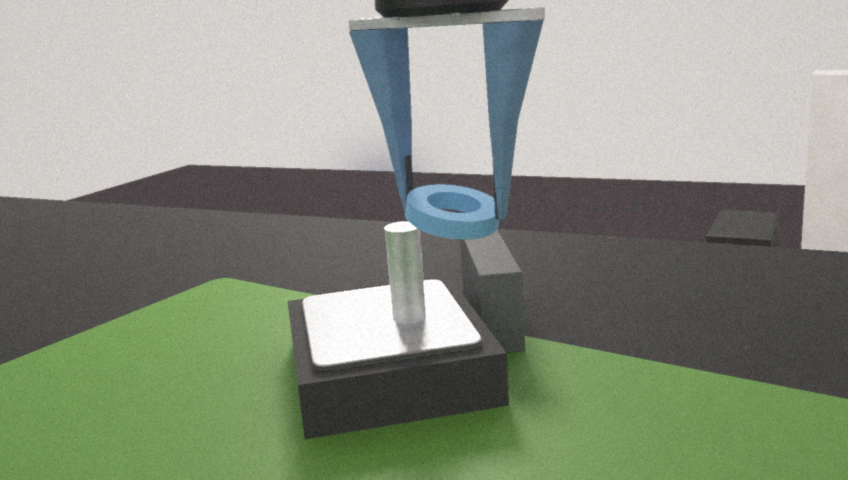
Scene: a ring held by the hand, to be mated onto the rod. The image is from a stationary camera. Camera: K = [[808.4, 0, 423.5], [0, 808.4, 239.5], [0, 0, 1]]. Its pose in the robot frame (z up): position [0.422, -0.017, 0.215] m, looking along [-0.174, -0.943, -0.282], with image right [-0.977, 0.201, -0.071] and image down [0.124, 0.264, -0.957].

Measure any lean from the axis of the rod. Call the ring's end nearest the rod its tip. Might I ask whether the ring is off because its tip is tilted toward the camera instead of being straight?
No

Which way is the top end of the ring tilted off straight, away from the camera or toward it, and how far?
Toward the camera, 8 degrees

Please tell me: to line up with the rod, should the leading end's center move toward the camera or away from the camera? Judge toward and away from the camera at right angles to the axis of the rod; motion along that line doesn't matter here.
Away

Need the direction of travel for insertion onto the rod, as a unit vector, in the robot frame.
[0.00, 0.00, -1.00]

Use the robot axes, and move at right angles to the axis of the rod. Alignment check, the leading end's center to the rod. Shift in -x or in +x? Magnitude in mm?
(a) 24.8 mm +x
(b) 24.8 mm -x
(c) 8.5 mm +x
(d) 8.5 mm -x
a

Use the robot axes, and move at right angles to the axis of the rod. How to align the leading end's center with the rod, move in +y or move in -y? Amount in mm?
-y, 20.0 mm

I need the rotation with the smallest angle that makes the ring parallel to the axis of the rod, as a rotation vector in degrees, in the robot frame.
[10, 9, 0]

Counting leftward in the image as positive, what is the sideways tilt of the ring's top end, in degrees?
-10°

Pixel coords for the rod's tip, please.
[402, 226]

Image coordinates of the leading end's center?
[451, 219]

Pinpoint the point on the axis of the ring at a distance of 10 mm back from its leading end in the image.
[453, 203]

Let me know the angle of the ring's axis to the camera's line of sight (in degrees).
67°

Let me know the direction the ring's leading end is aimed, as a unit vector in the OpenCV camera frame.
[-0.11, 0.90, 0.41]

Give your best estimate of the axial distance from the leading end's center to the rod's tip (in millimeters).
6.0 mm

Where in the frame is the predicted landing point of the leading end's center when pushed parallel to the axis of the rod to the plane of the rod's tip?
[452, 230]

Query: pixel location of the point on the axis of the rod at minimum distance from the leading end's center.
[401, 216]
